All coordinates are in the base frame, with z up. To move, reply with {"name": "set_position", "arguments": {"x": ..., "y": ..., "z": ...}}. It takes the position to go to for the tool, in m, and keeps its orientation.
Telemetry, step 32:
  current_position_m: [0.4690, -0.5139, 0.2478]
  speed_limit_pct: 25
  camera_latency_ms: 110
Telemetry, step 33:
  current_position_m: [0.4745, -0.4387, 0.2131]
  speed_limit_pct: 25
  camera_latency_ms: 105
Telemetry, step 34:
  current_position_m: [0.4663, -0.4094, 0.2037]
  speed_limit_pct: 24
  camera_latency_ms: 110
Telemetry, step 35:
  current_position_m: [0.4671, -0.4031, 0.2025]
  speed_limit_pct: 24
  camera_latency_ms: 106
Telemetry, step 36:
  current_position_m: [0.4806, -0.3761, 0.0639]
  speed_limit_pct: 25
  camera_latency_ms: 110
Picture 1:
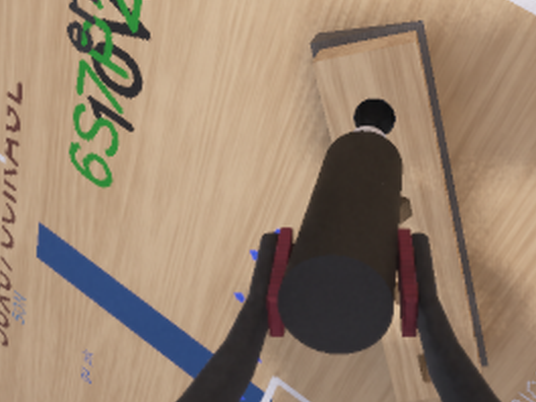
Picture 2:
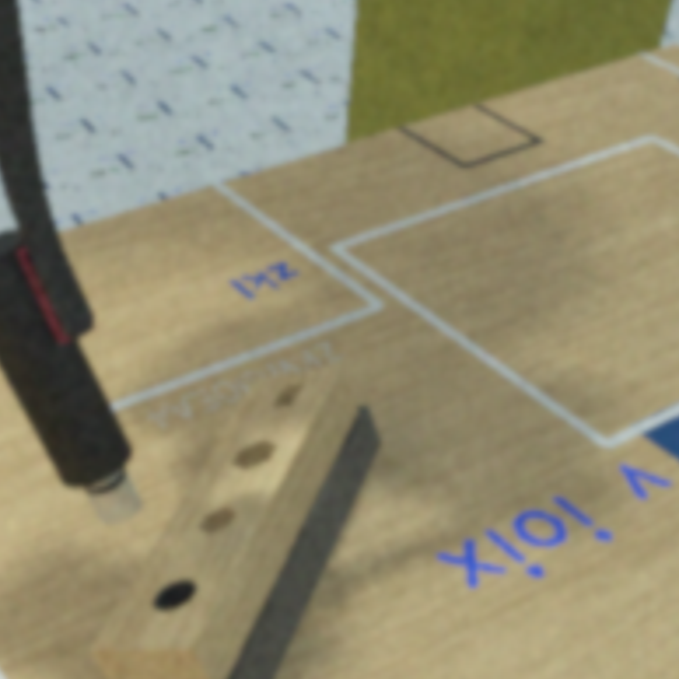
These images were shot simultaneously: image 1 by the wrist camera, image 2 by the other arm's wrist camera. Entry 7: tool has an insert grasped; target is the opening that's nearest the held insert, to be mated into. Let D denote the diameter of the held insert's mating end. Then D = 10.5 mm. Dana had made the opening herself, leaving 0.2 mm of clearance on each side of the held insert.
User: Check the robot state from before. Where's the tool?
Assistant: [0.4806, -0.3761, 0.0639]
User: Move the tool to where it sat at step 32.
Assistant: {"name": "set_position", "arguments": {"x": 0.4690, "y": -0.5139, "z": 0.2478}}
